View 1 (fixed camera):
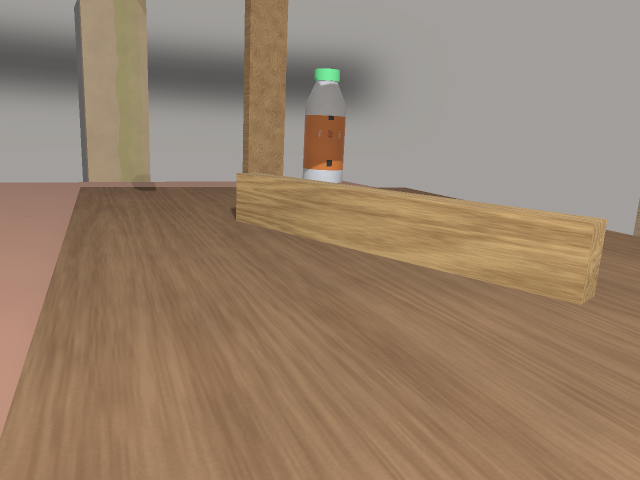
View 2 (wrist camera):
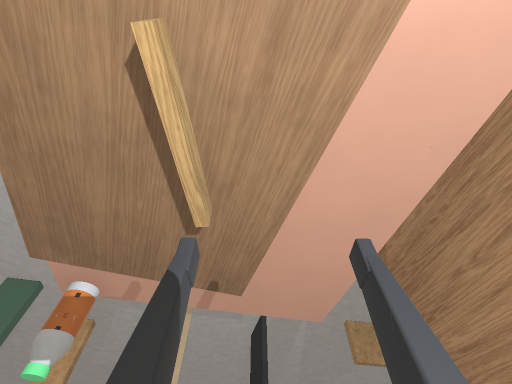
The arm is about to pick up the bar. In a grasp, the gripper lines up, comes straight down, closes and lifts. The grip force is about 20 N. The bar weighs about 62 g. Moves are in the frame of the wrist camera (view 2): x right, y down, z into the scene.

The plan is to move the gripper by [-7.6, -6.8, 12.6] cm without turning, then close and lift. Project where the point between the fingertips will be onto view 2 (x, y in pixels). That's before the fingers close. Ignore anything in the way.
[191, 154]

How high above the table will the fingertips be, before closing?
1.6 cm

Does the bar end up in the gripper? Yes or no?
Yes

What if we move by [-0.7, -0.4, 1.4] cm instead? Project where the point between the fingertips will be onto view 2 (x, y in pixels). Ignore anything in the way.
[261, 235]

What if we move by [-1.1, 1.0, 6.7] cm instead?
[254, 241]

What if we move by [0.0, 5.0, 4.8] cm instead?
[269, 303]

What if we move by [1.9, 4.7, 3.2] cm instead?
[300, 308]
